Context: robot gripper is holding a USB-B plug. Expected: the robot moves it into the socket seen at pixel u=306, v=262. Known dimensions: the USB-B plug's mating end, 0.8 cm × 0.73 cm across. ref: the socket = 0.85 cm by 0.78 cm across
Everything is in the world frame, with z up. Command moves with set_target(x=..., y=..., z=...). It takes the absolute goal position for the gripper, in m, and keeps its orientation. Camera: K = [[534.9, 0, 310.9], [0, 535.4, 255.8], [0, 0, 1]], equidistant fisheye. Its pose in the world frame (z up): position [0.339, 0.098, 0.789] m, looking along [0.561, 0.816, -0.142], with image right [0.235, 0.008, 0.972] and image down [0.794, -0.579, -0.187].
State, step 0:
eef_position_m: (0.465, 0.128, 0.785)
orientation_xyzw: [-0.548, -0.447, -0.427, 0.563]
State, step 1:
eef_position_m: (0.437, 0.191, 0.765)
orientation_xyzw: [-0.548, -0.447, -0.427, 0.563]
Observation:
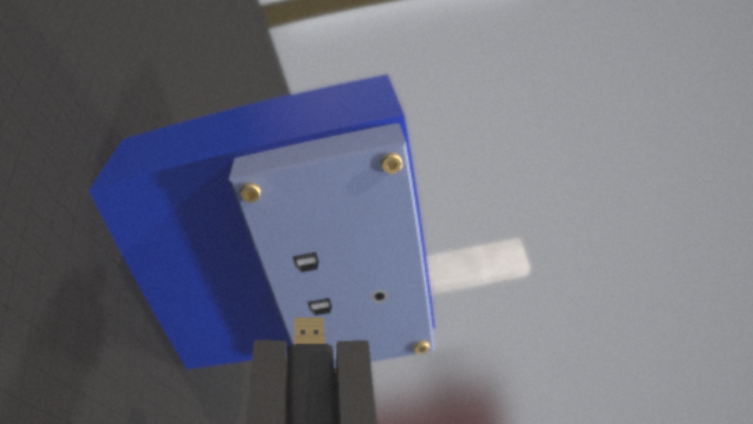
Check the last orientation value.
[-0.548, -0.447, -0.427, 0.563]

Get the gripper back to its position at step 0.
set_target(x=0.465, y=0.128, z=0.785)
